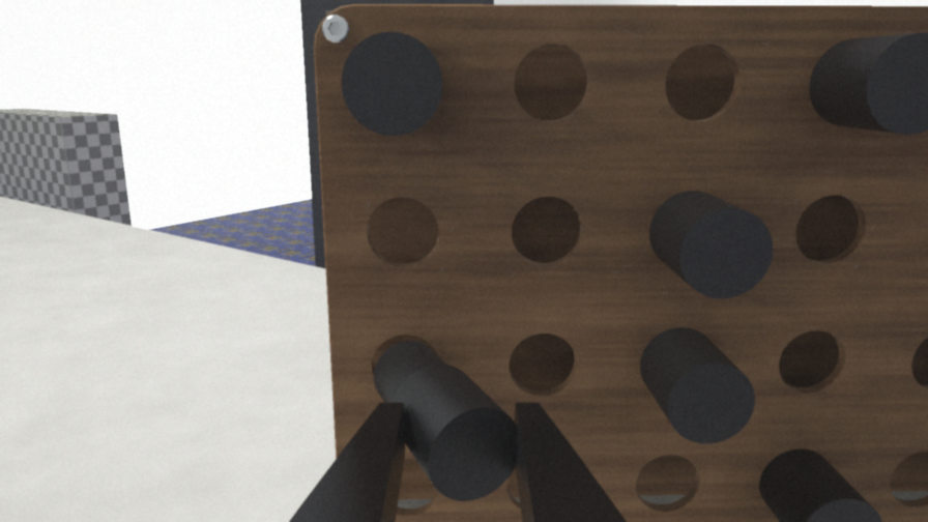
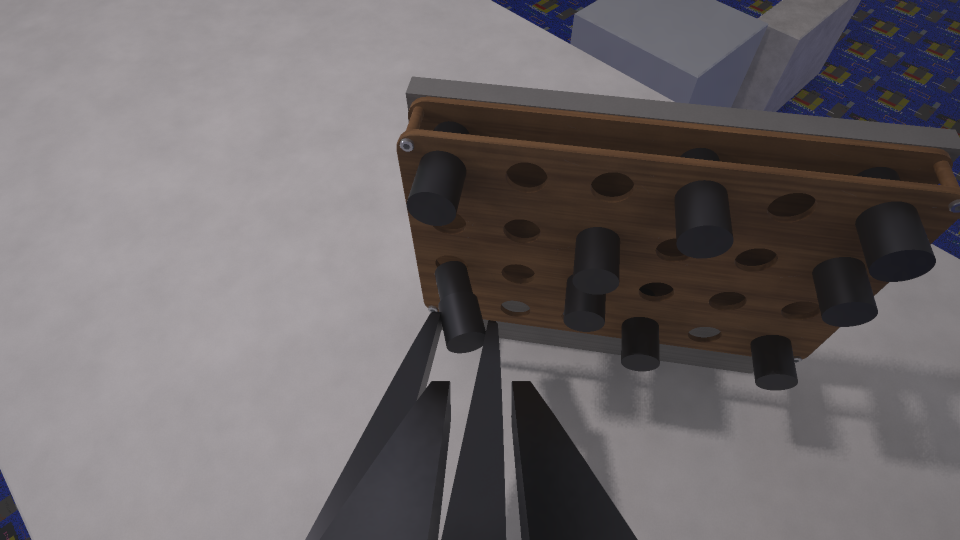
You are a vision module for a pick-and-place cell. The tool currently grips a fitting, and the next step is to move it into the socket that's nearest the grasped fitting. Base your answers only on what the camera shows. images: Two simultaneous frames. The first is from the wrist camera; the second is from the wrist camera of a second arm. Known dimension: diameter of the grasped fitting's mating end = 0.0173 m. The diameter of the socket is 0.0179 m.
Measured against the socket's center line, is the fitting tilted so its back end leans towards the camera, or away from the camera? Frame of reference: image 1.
Towards
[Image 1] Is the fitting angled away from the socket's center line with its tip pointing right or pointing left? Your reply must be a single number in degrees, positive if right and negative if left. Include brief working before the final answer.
Tip at (405, 371)
30 mm back along its center line: (449, 423)
If it were straight, that would be at (397, 429)
The difference has a component of 50.7 px right
At about 4.61 px/mm, that's 50.7 / 4.61 = 11.0 mm
Its back end leans asin(11.0 / 30) = 22° that way, so its tip points left
Answer: -22
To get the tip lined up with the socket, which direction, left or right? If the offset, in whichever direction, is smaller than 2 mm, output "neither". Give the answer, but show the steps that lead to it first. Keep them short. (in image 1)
Tip at (405, 371), socket at (406, 366)
Gap along the axis ≈ 3.2 mm
Pushed straight in, it lands at (405, 366)
Its miss has a component of 0.3 px left
Scale that way ≈ 3.83 px/mm
Offset = 0.3 / 3.83 = 0.1 mm
Answer: neither
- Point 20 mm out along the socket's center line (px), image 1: (401, 401)
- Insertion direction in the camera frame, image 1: [-0.03, -0.26, 0.97]
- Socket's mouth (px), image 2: (451, 265)
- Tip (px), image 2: (450, 270)
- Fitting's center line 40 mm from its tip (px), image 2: (465, 335)
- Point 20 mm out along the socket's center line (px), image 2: (444, 296)
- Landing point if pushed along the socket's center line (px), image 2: (451, 265)
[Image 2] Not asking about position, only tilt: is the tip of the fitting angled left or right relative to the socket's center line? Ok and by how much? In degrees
Left, 21°
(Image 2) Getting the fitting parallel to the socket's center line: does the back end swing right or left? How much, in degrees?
Left, 21°
